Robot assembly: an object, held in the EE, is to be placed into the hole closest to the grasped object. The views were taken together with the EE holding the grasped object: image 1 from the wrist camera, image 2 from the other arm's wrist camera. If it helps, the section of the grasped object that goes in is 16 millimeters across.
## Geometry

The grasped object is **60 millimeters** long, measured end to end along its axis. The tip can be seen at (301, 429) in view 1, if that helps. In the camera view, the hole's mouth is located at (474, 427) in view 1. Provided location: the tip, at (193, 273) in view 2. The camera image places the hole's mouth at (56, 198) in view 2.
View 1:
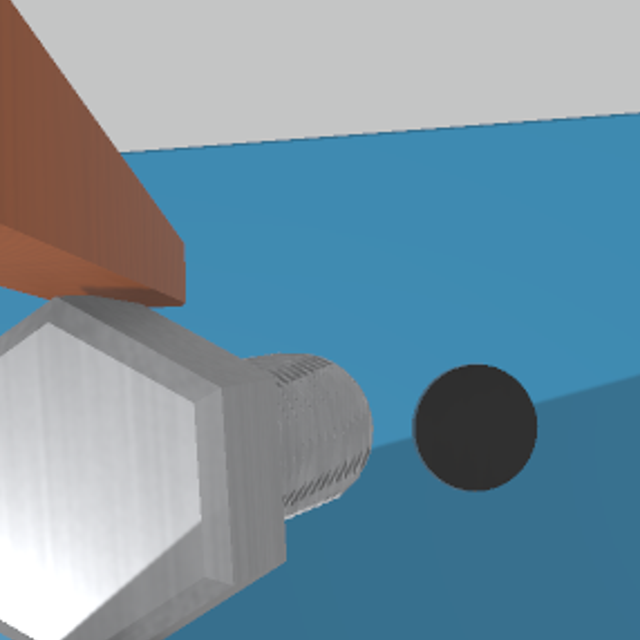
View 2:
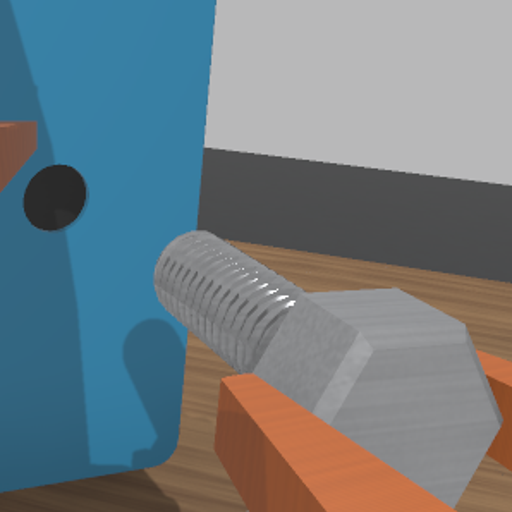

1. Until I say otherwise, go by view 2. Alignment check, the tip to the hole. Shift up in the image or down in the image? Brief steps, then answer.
Tip at (193, 273), hole at (56, 198)
Gap along the axis ≈ 67.2 mm
Pushed straight in, it lands at (56, 180)
Its miss has a component of 18.7 px up in the image
Scale that way ≈ 4.02 px/mm
Offset = 18.7 / 4.02 = 4.7 mm
Answer: down
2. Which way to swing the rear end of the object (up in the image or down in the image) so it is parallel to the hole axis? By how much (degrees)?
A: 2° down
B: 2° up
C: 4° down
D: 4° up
A
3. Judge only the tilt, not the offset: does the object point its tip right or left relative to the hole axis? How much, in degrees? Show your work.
Tip at (193, 273)
50 mm back along its center line: (359, 398)
If it were straight, that would be at (386, 404)
The difference has a component of 27.1 px left
At about 6.59 px/mm, that's 27.1 / 6.59 = 4.1 mm
Its rear end leans asin(4.1 / 50) = 5° that way, so its tip points right
Answer: right, 5°
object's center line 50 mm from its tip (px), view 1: (113, 479)
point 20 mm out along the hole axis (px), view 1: (442, 426)
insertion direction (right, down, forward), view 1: [0.28, -0.06, 0.96]
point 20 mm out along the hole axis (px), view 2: (88, 222)
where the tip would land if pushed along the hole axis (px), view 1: (440, 431)
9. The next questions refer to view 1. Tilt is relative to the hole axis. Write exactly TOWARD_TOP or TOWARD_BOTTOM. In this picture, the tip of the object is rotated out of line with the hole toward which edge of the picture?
TOWARD_TOP
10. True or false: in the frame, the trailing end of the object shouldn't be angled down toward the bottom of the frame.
True
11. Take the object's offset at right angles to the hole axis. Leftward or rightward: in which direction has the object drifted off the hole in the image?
Leftward
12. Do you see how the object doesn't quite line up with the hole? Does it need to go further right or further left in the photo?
It needs to go further right.
